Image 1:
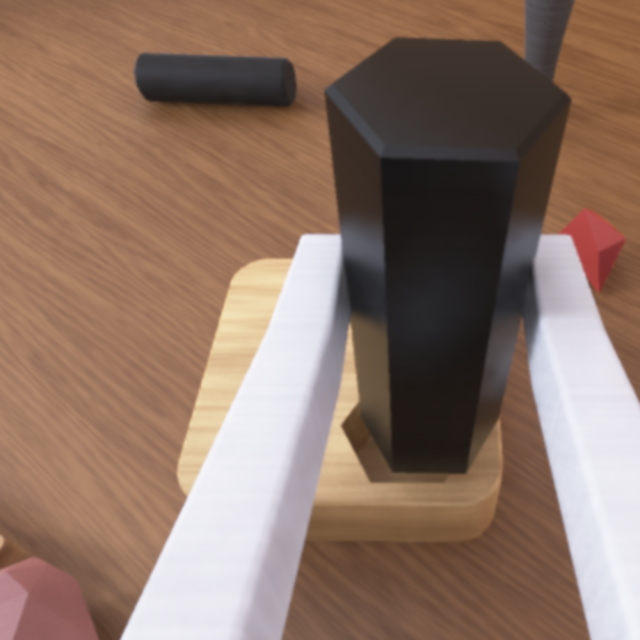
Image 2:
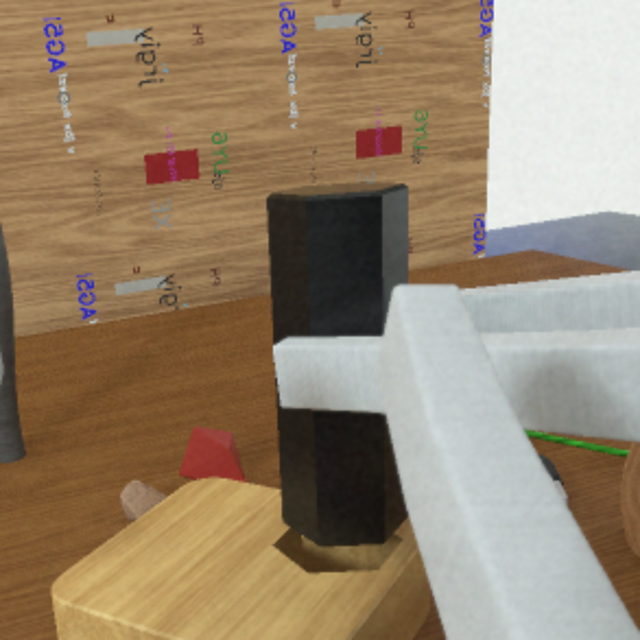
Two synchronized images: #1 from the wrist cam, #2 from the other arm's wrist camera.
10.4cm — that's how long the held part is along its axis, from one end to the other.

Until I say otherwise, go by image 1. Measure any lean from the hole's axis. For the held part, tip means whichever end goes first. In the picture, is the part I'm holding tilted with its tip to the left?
Yes

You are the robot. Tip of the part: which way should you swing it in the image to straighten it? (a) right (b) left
a

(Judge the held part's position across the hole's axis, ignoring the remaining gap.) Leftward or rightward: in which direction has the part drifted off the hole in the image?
Rightward

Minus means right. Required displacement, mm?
6.0 mm
